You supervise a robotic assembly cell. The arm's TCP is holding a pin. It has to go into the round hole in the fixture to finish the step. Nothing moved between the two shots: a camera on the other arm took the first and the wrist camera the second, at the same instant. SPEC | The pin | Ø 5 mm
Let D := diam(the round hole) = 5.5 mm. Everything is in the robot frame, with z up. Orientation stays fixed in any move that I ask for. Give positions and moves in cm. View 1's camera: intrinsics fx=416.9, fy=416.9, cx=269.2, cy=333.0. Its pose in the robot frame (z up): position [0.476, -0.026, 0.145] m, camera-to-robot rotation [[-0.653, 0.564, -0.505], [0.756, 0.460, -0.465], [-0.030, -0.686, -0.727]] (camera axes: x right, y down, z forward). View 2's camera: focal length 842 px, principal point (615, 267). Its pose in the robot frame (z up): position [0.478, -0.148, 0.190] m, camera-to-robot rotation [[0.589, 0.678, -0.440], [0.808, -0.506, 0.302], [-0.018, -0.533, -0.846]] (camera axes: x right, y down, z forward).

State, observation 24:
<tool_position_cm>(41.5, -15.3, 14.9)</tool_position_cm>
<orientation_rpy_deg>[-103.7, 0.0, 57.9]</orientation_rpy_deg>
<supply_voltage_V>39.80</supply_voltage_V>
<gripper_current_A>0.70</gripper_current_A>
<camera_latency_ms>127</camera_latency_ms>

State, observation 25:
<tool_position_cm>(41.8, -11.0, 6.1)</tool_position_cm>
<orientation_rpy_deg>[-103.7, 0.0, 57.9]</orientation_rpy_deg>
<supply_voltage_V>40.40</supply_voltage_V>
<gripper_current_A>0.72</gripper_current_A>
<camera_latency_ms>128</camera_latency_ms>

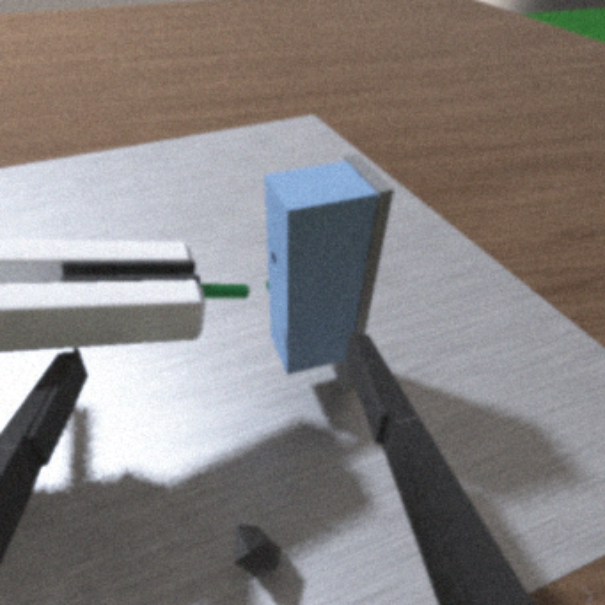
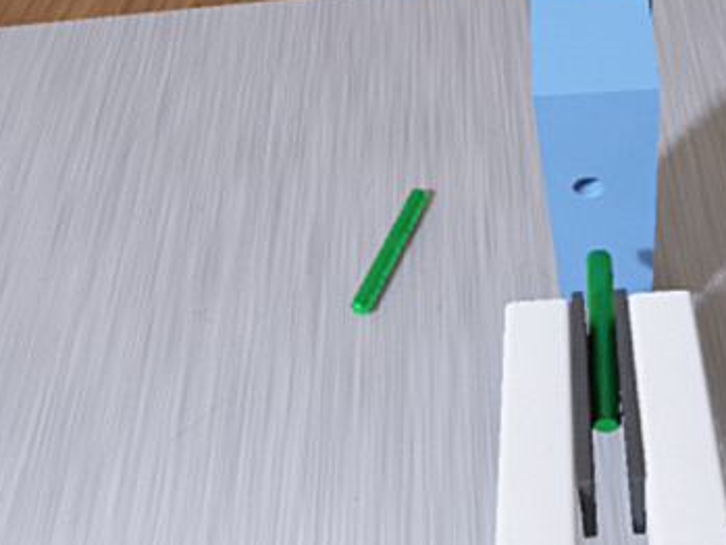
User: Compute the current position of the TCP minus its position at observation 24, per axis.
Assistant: (0.3, 4.3, -8.8)
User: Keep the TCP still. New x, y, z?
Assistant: (41.8, -11.0, 6.1)
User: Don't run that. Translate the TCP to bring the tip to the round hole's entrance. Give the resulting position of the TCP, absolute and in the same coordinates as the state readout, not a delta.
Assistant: (40.9, -10.6, 7.0)
